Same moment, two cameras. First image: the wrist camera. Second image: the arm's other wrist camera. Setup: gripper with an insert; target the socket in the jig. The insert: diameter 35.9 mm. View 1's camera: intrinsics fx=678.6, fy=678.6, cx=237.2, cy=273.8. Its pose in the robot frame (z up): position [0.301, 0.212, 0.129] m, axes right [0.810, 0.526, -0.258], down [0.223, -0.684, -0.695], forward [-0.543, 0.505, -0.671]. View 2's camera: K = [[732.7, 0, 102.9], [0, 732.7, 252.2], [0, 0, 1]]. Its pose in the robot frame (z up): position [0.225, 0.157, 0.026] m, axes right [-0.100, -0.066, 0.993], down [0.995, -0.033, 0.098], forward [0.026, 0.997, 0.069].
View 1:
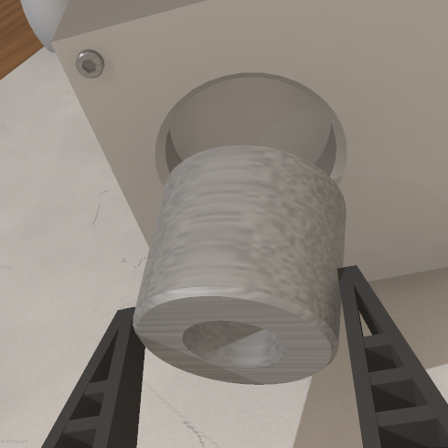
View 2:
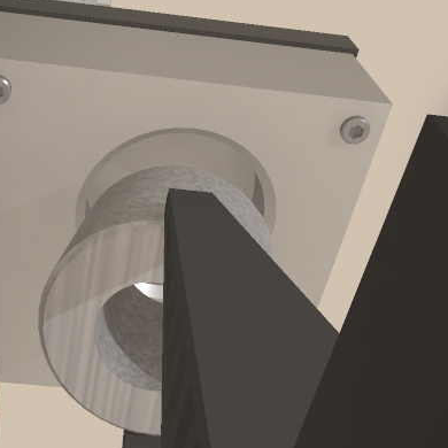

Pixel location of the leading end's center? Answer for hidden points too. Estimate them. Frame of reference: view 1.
(253, 208)
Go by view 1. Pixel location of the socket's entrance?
(250, 161)
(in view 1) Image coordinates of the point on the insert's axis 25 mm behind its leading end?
(237, 320)
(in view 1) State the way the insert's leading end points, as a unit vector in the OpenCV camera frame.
[0.13, -0.84, 0.52]
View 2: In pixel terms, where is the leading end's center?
(173, 260)
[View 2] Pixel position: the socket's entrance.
(175, 220)
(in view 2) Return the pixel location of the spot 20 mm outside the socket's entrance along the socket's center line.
(184, 280)
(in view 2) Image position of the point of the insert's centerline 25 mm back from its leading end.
(158, 322)
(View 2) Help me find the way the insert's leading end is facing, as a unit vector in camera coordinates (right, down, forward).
[0.18, -0.37, 0.91]
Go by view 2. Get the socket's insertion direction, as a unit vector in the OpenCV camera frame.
[0.00, -0.57, 0.82]
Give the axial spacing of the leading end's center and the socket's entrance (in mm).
14 mm
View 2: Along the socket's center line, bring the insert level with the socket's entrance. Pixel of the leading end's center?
(167, 219)
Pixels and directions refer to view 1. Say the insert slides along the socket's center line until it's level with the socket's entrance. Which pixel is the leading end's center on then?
(252, 166)
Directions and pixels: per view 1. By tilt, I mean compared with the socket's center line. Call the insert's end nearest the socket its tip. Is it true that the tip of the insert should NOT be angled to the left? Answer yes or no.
no
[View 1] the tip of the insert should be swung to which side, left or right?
left
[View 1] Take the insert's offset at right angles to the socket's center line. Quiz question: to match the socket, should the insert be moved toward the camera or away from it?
Toward it
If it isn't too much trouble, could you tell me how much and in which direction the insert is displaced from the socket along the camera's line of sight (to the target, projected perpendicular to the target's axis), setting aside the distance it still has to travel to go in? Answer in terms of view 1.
1 mm away from the camera
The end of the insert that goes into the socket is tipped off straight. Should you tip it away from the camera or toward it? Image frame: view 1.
away
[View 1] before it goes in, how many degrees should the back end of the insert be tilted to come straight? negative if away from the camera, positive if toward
+14°
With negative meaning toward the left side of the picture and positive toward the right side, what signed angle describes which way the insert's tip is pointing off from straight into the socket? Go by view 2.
+8°
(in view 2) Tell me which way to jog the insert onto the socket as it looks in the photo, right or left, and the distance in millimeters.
Right, 1 millimeter
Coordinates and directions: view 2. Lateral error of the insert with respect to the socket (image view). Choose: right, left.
Left
